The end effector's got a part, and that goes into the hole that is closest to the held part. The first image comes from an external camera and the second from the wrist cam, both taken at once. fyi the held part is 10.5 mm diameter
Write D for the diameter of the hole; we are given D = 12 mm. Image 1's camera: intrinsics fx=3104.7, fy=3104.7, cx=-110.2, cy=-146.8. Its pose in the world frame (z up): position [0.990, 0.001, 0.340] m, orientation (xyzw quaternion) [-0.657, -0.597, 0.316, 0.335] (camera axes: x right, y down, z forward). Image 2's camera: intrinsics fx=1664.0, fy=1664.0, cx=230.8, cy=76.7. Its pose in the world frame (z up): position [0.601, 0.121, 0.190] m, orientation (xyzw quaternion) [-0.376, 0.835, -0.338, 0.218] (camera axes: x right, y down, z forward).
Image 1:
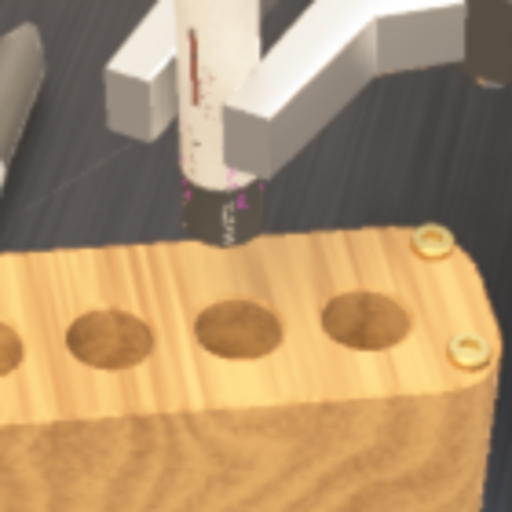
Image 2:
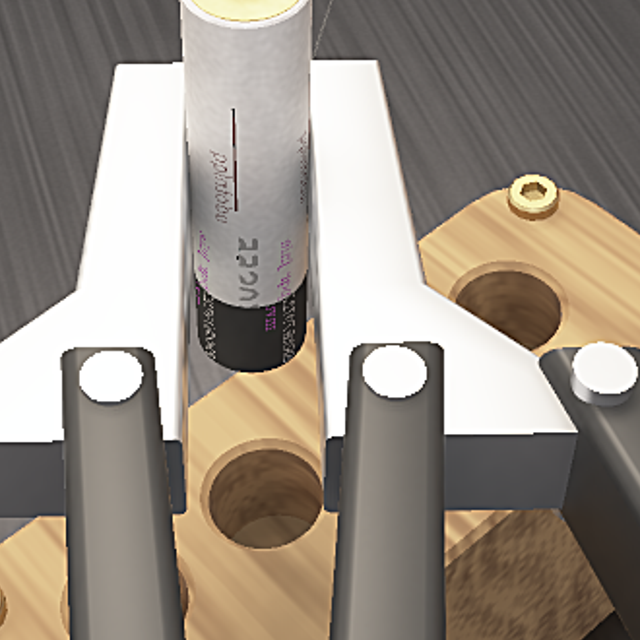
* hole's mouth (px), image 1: x=237, y=325
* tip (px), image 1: x=224, y=224
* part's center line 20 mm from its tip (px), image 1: x=219, y=103
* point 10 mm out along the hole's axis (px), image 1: x=241, y=271
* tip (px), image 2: x=251, y=331
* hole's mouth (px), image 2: x=264, y=493
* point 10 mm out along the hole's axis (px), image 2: x=255, y=437
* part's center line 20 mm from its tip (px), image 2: x=249, y=189
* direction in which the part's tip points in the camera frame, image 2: [0.02, 0.73, 0.68]
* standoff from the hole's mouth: 21 mm
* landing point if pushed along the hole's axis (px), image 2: x=272, y=457
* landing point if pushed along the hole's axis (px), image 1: x=217, y=341
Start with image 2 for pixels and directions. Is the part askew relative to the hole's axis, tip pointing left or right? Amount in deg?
5° left
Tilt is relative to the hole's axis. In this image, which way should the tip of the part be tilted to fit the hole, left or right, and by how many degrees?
Right, 5 degrees
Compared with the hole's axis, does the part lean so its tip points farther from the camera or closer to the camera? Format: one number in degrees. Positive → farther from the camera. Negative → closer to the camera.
+1
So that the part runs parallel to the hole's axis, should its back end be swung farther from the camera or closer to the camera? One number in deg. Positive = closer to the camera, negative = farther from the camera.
-1
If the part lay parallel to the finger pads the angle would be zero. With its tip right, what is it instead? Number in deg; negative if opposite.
0
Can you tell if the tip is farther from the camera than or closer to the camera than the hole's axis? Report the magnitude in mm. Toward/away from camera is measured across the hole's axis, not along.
4 mm farther
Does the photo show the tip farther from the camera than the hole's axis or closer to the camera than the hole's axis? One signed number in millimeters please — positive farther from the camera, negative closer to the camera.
+4
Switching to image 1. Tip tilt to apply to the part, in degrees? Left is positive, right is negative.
+5°
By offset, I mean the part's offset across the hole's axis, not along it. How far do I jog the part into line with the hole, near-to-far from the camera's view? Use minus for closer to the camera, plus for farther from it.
+3 mm
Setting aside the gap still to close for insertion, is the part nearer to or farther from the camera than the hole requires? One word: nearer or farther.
nearer
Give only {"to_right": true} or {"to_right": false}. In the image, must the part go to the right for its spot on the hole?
{"to_right": true}
